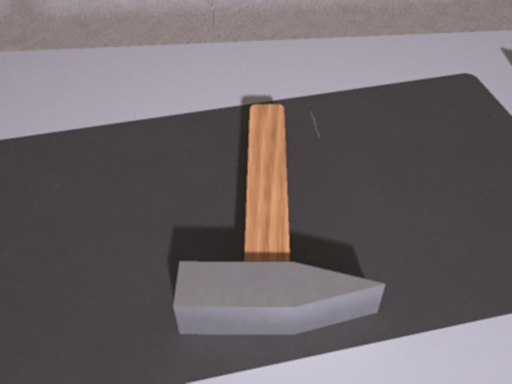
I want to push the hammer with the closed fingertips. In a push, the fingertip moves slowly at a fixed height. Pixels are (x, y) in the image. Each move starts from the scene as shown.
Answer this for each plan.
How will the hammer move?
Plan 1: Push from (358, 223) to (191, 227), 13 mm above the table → It slides, and turns counterclockwise by about 55° (seen from above).
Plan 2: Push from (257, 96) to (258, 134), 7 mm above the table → It slides along with almost no turn.
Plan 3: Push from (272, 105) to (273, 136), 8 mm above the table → It slides along with almost no turn.
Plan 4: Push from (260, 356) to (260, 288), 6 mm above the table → It slides along with almost no turn.
